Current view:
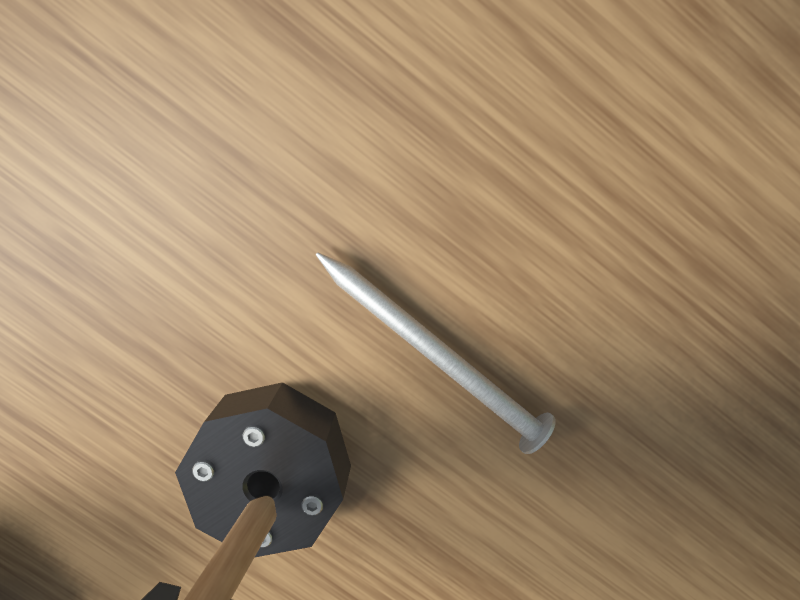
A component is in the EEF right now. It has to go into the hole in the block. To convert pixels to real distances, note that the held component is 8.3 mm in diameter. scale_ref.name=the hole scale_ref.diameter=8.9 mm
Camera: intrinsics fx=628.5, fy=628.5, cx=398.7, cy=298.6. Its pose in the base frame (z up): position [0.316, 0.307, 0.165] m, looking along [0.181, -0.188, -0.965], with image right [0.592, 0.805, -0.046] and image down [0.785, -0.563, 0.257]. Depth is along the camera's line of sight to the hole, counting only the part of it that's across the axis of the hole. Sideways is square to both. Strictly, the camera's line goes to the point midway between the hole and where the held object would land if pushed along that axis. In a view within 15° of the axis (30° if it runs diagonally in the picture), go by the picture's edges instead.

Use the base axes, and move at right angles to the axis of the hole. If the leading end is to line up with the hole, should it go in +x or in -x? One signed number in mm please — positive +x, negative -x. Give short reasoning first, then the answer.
Move right ≈ -2.8 mm, along [0.87, 0.49, 0.00]
Move away from the camera ≈ -1.8 mm, along [0.49, -0.87, 0.00]
x: -2.8 × 0.87 + -1.8 × 0.49 = -3.3 mm
So: -3.3

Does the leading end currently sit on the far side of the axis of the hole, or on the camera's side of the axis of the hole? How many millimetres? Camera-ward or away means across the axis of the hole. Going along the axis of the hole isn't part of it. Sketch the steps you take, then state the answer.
Leading end at [267, 502], hole at [262, 488]
Gap along the axis ≈ 2.6 mm
Pushed straight in, it lands at [269, 497]
Its miss has a component of 5.8 px away from the camera
Scale that way ≈ 3.26 px/mm
Offset = 5.8 / 3.26 = 1.8 mm
So: far side, 1.8 mm

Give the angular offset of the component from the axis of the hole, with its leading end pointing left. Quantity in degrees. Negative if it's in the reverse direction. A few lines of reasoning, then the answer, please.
Leading end at [267, 502]
30 mm back along its center line: [222, 576]
If it were straight, that would be at [232, 581]
The difference has a component of 11.7 px left
At about 4.59 px/mm, that's 11.7 / 4.59 = 2.5 mm
Its back end leans asin(2.5 / 30) = 5° that way, so its leading end points right
So: -5

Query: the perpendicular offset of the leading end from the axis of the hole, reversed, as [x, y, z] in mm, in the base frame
[-3.3, 0.2, 0.0]

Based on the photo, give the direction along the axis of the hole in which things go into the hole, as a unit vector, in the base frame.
[0.00, 0.00, -1.00]
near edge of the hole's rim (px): [268, 474]
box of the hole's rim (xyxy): [246, 473, 278, 502]
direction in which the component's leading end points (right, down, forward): [0.12, -0.22, 0.97]
